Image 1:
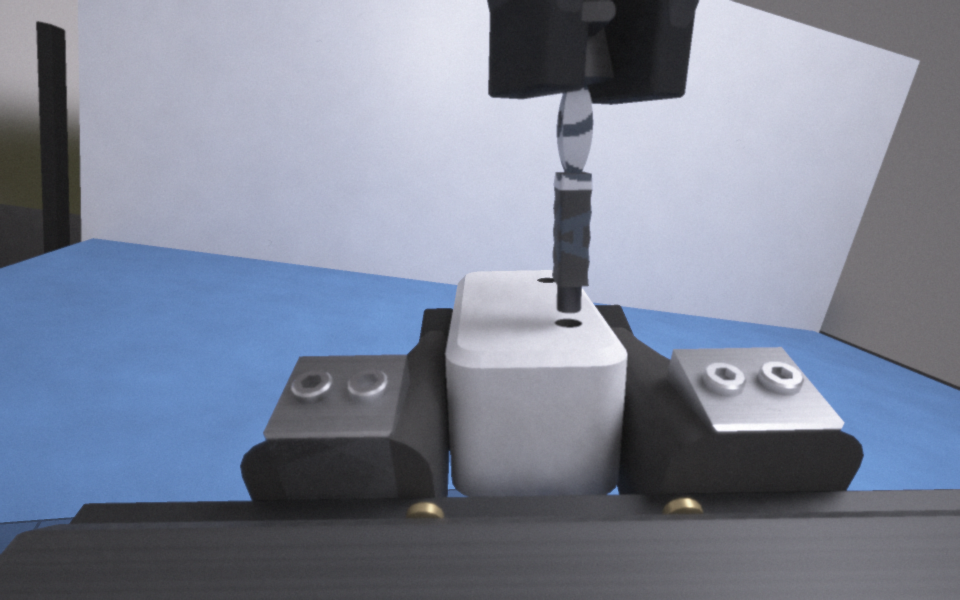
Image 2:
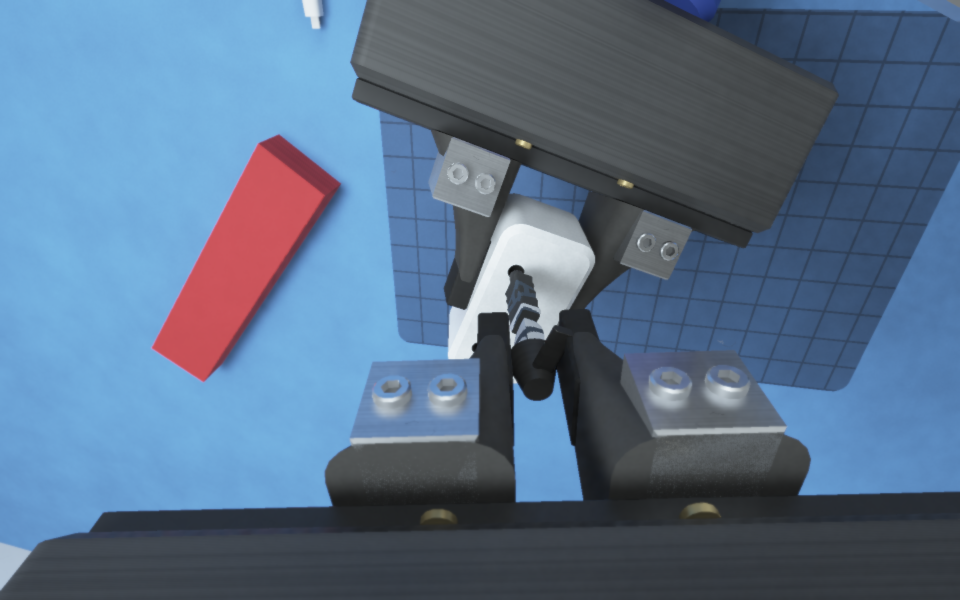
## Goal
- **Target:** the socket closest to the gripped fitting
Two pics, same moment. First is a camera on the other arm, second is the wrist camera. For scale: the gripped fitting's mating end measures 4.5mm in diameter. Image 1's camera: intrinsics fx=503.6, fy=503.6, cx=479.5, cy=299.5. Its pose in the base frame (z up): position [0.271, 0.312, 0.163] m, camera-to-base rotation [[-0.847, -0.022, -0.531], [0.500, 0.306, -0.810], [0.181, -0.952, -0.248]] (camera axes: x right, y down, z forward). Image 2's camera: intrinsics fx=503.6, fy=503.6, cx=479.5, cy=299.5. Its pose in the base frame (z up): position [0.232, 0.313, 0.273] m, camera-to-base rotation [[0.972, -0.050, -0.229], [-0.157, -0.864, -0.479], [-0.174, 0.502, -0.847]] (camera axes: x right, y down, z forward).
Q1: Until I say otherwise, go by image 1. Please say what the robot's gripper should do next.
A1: It's lined up and straight, so guide it straight in.
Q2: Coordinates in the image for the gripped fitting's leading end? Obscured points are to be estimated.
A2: (568, 309)
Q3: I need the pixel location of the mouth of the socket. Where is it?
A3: (568, 323)
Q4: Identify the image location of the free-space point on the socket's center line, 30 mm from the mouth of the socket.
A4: (573, 153)
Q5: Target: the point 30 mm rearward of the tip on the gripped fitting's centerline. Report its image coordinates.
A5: (573, 137)
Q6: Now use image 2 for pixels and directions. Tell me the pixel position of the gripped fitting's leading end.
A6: (516, 276)
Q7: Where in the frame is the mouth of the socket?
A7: (515, 272)
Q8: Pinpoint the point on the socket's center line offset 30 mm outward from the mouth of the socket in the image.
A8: (526, 330)
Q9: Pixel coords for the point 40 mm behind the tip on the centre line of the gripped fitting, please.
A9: (533, 362)
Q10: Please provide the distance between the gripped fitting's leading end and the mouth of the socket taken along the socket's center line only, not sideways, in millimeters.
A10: 2.5 mm
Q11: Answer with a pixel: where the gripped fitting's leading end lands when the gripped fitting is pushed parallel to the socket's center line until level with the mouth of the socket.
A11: (515, 272)
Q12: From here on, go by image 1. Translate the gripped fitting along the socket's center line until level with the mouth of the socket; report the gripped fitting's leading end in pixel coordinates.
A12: (568, 323)
